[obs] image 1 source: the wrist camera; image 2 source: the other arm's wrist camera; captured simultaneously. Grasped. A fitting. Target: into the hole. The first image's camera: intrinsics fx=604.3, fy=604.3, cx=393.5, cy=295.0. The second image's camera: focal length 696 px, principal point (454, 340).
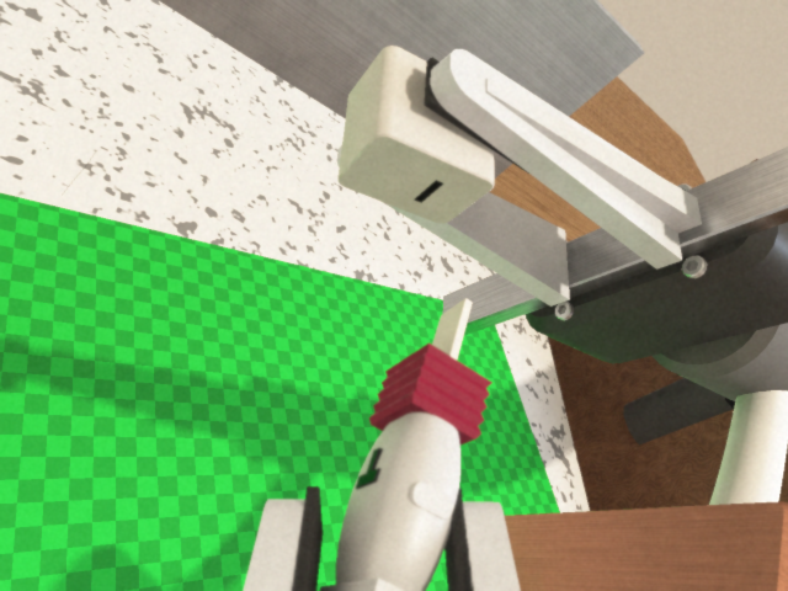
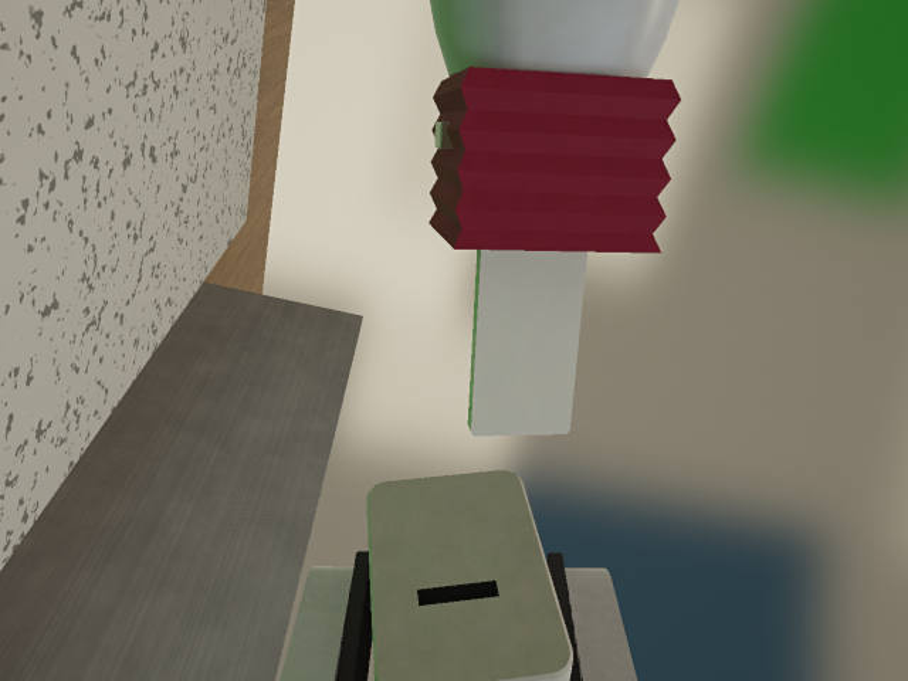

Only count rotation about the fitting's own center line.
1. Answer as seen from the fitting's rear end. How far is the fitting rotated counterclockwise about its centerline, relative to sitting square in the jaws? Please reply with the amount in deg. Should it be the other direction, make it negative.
-31.1
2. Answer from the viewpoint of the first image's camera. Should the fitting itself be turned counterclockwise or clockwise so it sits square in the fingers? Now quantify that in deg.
counterclockwise, 31.1 degrees
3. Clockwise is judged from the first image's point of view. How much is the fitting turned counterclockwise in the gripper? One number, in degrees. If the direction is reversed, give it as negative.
-31.1
